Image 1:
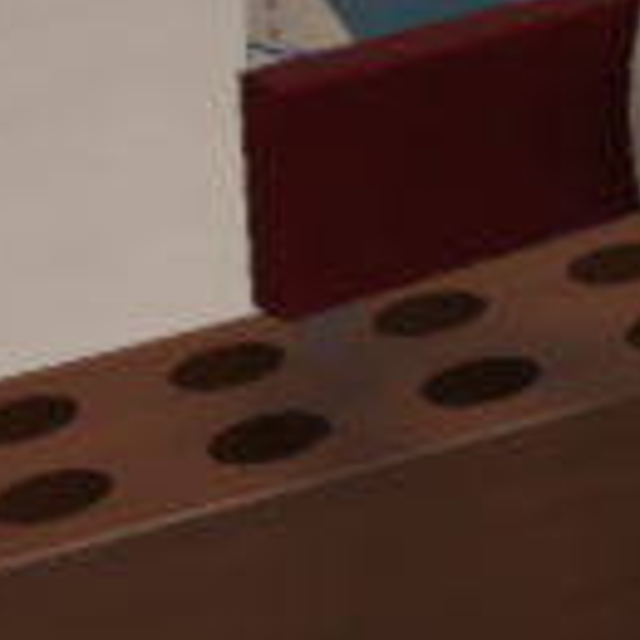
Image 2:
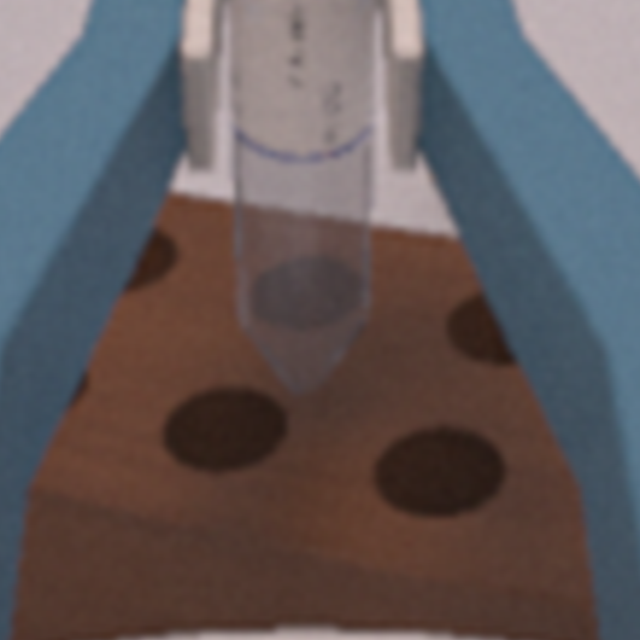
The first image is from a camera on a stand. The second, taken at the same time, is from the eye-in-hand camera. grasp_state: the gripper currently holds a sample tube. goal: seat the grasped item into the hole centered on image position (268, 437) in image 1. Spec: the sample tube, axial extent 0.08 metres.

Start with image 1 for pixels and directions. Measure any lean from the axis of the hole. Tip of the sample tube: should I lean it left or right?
Right.
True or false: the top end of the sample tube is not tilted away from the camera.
True
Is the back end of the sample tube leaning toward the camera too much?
Yes
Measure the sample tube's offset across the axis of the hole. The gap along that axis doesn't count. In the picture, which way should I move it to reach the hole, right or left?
left
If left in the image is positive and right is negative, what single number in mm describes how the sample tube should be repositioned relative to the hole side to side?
+8.0 mm
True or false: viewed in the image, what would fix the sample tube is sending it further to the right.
False
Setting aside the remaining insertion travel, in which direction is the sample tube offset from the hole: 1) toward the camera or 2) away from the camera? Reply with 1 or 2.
2
